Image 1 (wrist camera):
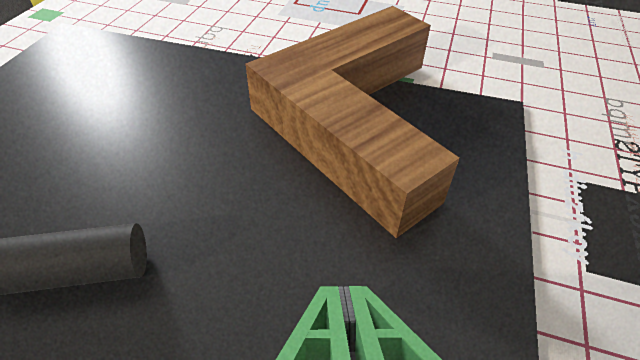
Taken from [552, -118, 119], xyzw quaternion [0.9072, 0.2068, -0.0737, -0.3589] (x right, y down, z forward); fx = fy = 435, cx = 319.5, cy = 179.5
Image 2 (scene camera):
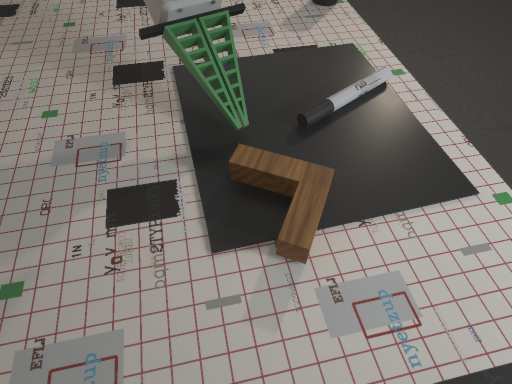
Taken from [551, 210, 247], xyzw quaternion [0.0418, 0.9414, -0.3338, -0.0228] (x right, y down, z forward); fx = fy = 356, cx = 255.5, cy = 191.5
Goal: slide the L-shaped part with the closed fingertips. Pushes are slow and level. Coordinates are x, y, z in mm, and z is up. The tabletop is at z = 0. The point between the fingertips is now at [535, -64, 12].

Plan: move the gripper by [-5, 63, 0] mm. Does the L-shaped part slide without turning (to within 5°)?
No.

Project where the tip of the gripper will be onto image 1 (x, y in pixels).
[400, 151]

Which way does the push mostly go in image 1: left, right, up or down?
up

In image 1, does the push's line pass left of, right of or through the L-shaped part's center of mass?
Right of it
